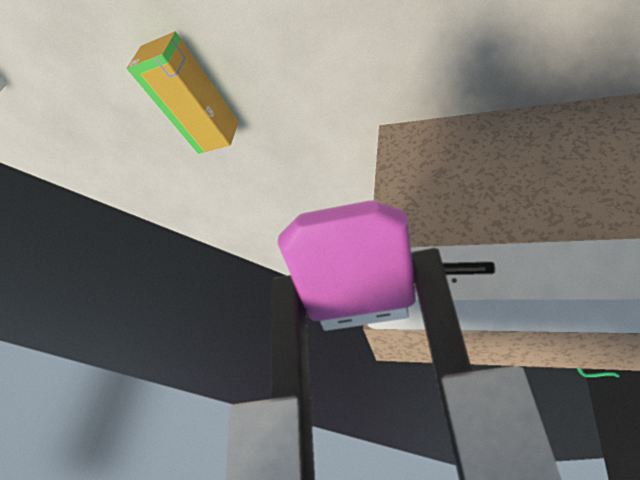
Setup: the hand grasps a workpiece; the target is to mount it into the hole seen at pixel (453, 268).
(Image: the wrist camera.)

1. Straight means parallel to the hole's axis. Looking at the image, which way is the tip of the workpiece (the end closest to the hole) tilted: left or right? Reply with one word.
left

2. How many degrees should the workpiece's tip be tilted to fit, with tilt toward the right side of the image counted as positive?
2°

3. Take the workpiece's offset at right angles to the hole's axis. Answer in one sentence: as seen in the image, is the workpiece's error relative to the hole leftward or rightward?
Its error is leftward.

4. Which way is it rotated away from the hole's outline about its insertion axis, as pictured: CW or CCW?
CCW

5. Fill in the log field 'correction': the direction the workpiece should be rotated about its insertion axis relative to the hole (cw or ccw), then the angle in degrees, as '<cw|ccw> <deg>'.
cw 11

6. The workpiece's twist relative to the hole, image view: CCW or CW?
CCW

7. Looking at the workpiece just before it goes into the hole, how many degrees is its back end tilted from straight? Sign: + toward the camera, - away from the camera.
-6°

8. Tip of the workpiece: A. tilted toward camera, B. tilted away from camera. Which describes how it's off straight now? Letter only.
A

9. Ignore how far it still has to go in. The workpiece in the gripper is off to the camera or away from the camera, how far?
To the camera, 25.8 mm.
